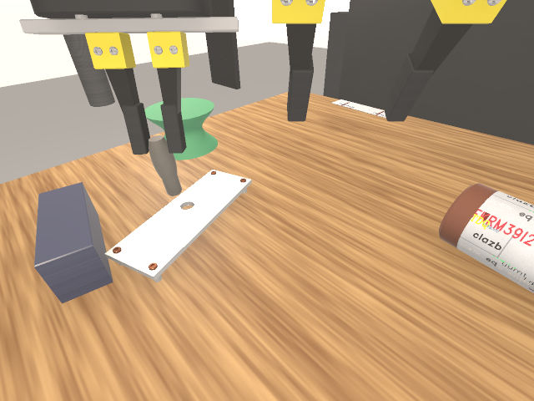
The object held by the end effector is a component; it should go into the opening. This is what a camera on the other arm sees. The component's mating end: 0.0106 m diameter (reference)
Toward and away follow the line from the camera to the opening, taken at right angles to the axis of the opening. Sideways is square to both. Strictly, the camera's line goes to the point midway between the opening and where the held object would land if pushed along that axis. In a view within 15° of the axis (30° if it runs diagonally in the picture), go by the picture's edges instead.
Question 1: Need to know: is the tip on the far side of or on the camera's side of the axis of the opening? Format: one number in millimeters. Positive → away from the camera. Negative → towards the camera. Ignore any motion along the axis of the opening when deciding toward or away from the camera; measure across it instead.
-15

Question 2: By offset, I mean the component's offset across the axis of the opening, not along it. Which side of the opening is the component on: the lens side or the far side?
the lens side

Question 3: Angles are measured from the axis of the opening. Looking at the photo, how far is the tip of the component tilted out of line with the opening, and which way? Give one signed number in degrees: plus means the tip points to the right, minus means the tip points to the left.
4°
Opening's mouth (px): [187, 205]
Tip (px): [175, 192]
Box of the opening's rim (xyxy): [180, 201, 194, 209]
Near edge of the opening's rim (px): [188, 209]
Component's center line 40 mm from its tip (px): [156, 139]
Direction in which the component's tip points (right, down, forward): [0.10, 0.80, 0.59]
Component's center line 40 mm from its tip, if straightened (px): [161, 139]
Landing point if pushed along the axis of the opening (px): [182, 218]
